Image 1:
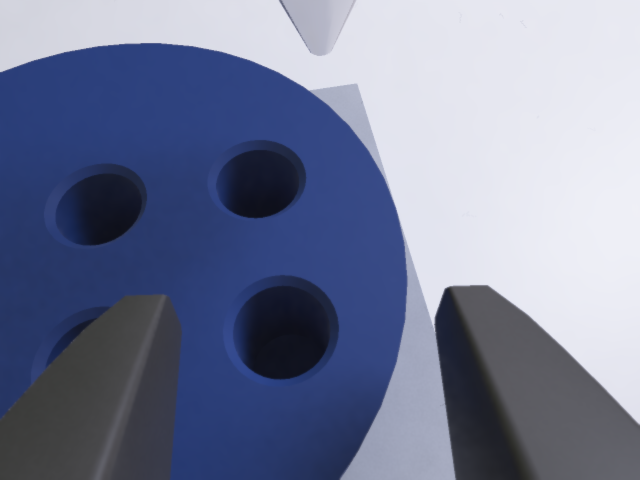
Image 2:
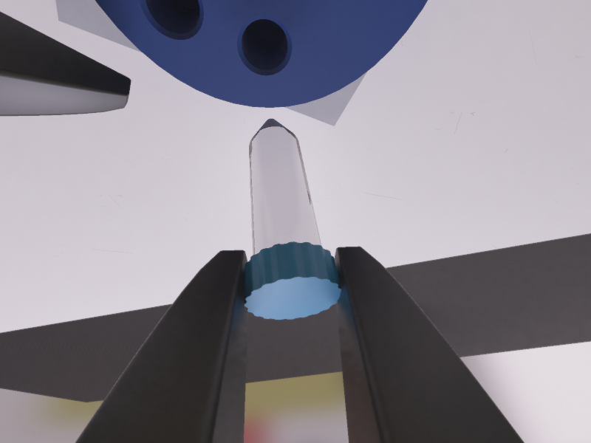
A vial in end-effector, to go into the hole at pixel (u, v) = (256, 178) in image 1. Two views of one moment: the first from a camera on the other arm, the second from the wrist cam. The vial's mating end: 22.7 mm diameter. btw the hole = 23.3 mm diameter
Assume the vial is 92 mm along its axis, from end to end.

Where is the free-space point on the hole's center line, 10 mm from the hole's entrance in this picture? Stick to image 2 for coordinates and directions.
[264, 55]

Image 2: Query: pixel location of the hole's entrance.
[264, 47]

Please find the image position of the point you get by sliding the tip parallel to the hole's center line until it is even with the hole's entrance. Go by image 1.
[320, 138]

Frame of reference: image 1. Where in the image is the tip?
[320, 47]

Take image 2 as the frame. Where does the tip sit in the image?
[271, 123]

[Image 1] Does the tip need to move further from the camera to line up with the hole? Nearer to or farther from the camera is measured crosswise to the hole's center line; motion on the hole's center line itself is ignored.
no

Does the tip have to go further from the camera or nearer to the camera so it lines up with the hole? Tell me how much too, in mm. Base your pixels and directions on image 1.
nearer, 12.3 mm

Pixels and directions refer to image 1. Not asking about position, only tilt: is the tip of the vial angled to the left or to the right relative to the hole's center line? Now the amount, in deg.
right, 2 degrees

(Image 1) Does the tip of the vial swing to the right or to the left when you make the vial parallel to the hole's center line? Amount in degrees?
left, 2 degrees

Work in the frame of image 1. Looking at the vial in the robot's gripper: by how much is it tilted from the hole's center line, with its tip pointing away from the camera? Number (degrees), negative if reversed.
-3

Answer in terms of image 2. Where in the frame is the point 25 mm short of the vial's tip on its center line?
[275, 155]

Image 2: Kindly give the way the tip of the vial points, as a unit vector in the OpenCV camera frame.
[-0.12, -0.77, 0.63]

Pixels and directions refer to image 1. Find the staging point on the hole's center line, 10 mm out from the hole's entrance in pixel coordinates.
[252, 155]

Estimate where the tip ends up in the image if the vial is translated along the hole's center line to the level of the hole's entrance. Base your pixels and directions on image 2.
[270, 91]
